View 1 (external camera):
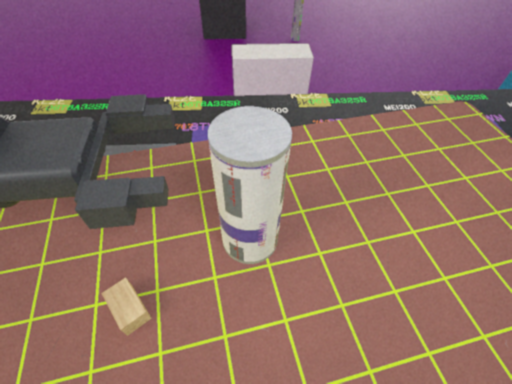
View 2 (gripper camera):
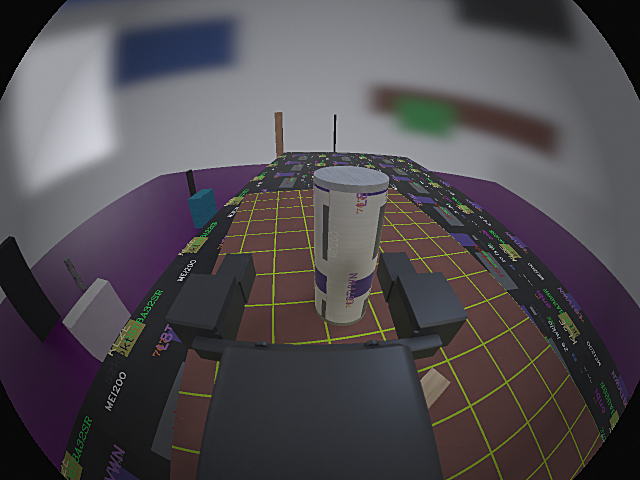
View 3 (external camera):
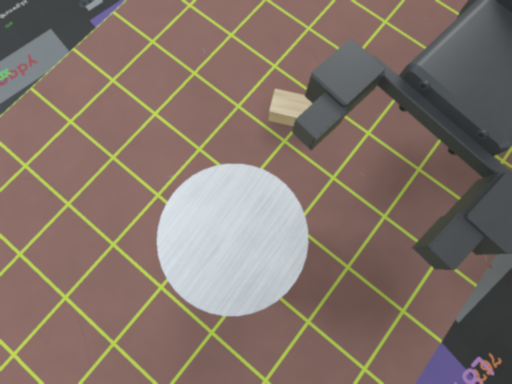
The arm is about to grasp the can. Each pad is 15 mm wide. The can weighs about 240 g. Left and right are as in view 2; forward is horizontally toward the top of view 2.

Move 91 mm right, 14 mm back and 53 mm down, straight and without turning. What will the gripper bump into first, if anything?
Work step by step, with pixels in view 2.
Path of the gripper's tip: [316, 264] to [443, 330]
Height above the table: 101 mm to 48 mm
Nothing is in the way.
Answer: Nothing
